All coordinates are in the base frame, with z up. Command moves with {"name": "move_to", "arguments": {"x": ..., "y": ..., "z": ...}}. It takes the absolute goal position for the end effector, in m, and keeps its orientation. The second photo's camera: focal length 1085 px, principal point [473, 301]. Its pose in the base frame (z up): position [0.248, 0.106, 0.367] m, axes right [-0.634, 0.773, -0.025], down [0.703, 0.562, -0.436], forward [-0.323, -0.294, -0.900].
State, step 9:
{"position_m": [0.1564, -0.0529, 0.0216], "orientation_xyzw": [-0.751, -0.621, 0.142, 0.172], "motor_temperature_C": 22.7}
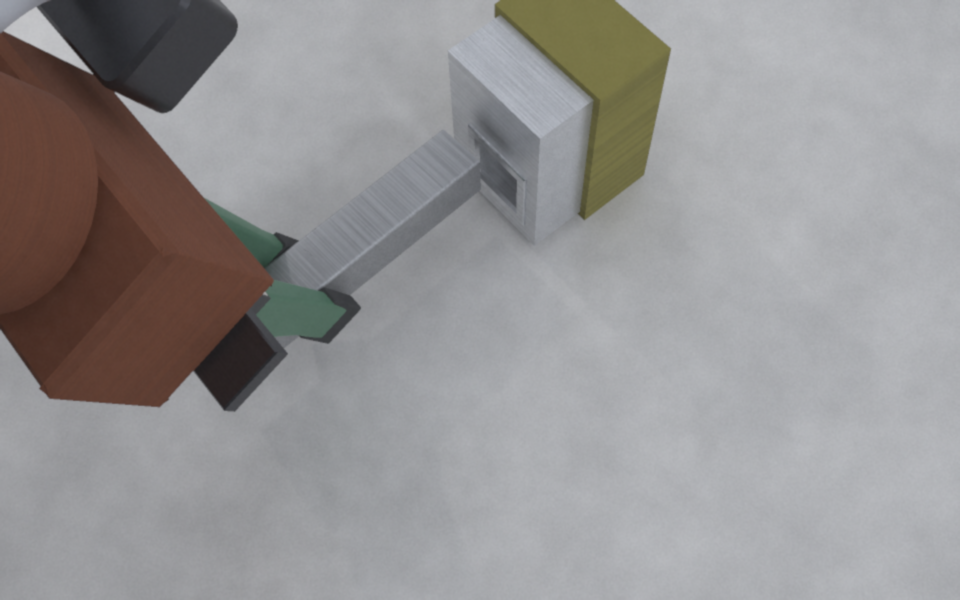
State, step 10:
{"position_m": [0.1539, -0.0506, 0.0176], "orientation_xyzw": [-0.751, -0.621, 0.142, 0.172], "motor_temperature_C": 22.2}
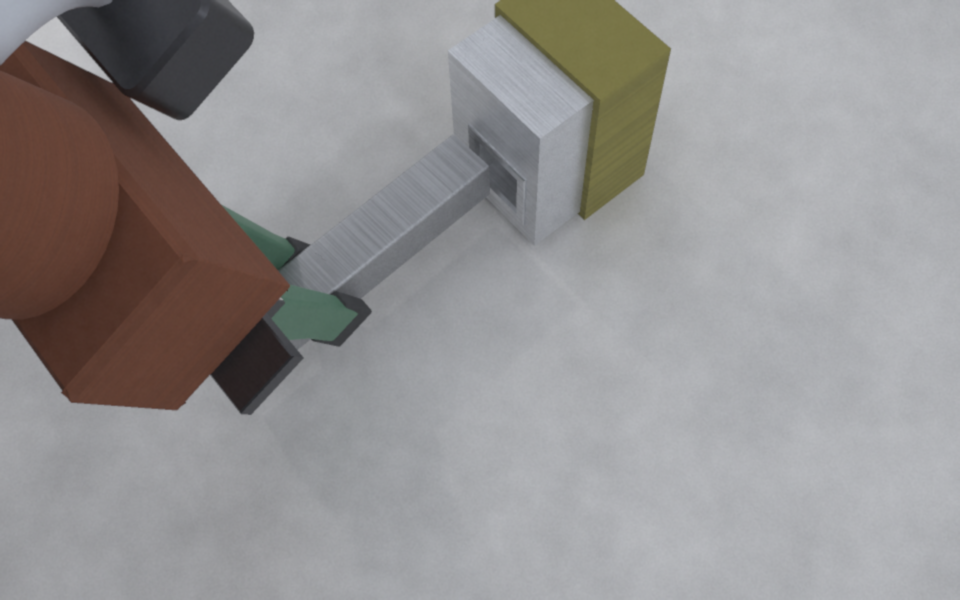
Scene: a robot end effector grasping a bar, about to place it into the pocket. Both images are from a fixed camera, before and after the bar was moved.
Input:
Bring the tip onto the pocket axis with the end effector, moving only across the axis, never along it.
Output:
{"name": "move_to", "arguments": {"x": 0.1558, "y": -0.0407, "z": 0.0179}}
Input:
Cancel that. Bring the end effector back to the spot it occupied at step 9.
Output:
{"name": "move_to", "arguments": {"x": 0.1564, "y": -0.0529, "z": 0.0216}}
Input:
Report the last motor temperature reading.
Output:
22.2 C
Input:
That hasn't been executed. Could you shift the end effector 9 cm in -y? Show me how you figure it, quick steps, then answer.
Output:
Now at [0.1539, -0.0506, 0.0176]
Move by [0.0000, -0.0900, 0.0000]
x: 0.1539 + 0.0000 = 0.1539
y: -0.0506 - 0.0900 = -0.1406
z: 0.0176 + 0.0000 = 0.0176
So: {"name": "move_to", "arguments": {"x": 0.1539, "y": -0.1406, "z": 0.0176}}
